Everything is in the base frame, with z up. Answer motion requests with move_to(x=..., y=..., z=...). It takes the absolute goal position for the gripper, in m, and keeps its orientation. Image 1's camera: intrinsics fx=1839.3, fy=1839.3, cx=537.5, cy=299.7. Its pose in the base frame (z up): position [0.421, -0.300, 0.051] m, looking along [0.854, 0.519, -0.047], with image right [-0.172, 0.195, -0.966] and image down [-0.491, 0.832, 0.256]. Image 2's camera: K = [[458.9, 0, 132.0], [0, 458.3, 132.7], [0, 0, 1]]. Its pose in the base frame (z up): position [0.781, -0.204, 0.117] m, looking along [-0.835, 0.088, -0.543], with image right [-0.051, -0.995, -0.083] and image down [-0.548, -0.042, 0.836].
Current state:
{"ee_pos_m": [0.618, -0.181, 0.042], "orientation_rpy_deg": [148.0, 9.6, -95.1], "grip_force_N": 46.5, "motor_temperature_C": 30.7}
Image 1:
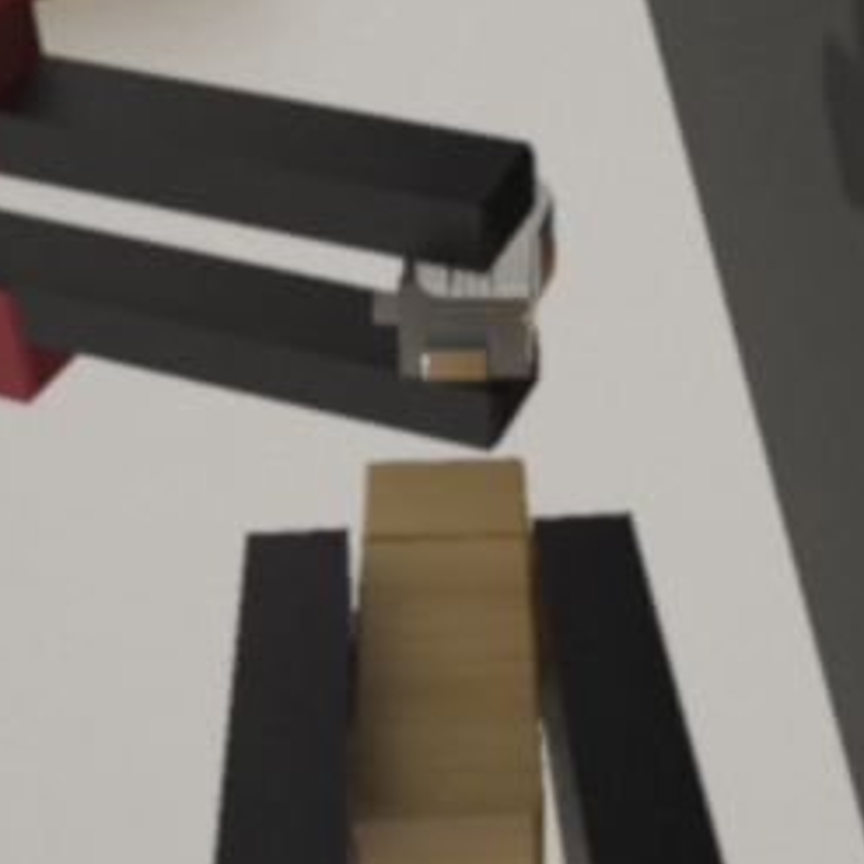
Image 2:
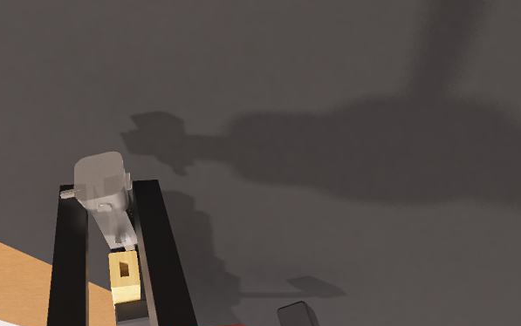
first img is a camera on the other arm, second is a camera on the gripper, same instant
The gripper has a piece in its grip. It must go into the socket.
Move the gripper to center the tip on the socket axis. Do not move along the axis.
move_to(x=0.618, y=-0.178, z=0.044)
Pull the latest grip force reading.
46.5 N
